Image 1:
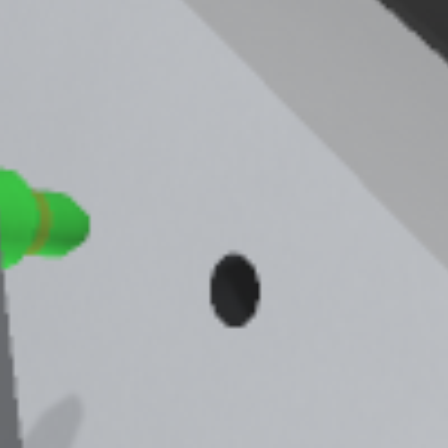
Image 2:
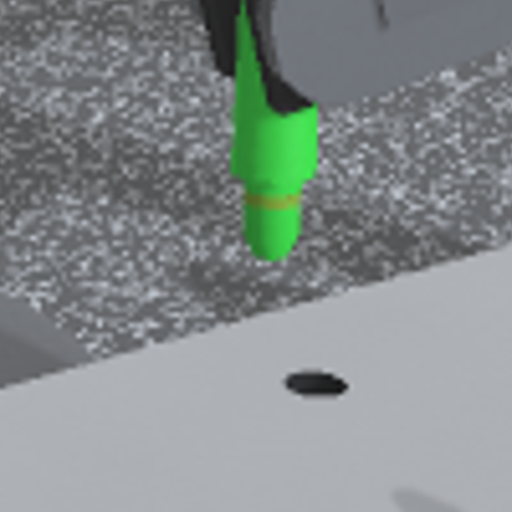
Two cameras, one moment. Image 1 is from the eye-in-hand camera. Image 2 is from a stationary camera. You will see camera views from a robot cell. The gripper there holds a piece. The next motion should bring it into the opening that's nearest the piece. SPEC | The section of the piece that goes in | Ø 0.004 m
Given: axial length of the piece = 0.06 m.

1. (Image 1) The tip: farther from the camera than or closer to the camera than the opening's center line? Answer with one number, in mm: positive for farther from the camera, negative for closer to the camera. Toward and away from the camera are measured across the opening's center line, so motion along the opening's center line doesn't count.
+2.5

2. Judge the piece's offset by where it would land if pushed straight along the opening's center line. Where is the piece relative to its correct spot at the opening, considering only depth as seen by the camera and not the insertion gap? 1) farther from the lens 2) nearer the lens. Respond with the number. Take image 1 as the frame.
1

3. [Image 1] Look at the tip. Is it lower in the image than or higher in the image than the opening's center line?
higher

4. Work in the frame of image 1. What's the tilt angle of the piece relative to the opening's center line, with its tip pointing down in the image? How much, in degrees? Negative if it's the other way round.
+3
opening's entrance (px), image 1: (234, 290)
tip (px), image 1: (77, 227)
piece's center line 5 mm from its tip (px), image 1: (15, 220)
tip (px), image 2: (269, 255)
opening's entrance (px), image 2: (315, 384)
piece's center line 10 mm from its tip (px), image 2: (275, 116)
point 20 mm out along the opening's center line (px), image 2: (338, 122)
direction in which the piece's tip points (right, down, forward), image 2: [-0.03, 0.96, 0.27]
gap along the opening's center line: 10.4 mm
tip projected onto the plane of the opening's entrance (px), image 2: (259, 391)
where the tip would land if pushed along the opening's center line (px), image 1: (207, 230)

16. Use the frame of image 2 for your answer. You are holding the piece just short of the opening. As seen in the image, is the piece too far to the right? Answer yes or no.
No

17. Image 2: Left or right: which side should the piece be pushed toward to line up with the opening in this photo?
right
